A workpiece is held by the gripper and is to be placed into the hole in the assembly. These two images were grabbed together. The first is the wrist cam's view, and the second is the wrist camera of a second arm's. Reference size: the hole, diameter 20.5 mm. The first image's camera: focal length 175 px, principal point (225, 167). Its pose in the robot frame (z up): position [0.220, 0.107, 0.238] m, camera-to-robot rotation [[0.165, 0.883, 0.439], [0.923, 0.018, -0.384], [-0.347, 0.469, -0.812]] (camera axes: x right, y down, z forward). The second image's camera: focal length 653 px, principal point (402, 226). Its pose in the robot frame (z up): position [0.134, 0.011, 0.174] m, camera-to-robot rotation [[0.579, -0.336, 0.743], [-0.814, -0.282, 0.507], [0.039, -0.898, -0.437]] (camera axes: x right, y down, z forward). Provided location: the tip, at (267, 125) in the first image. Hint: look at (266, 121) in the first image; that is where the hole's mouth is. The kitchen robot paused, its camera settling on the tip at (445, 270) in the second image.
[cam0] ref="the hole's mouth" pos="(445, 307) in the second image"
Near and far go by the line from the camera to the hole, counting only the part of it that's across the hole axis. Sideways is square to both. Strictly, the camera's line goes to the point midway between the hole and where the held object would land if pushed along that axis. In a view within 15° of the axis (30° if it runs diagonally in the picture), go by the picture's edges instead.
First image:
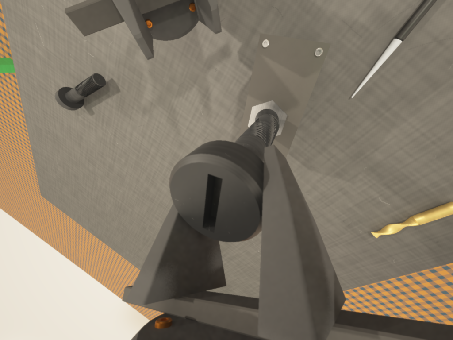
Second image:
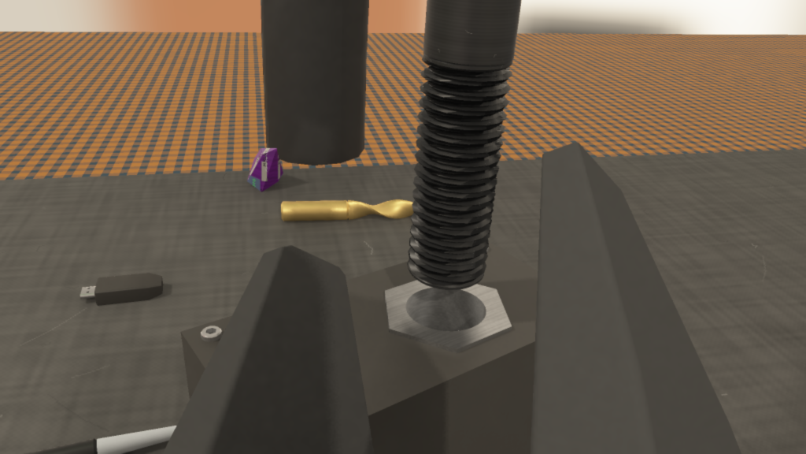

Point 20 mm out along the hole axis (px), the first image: (262, 127)
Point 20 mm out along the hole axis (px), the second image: (451, 237)
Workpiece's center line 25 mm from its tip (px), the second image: (455, 179)
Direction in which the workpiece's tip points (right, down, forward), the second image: [-0.06, 0.89, 0.46]
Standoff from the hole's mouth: 9.5 mm
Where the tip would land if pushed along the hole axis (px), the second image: (443, 302)
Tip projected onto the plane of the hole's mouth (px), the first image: (268, 122)
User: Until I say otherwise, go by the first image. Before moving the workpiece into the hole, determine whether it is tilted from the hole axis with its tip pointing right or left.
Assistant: Right
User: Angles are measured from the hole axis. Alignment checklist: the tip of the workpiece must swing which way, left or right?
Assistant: left
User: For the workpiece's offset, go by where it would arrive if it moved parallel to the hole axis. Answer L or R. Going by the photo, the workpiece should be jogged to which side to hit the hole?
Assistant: L
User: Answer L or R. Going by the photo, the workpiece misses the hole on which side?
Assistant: R
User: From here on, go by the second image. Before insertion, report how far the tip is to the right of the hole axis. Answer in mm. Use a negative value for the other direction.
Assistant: -0.7
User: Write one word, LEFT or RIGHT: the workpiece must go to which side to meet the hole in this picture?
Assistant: RIGHT
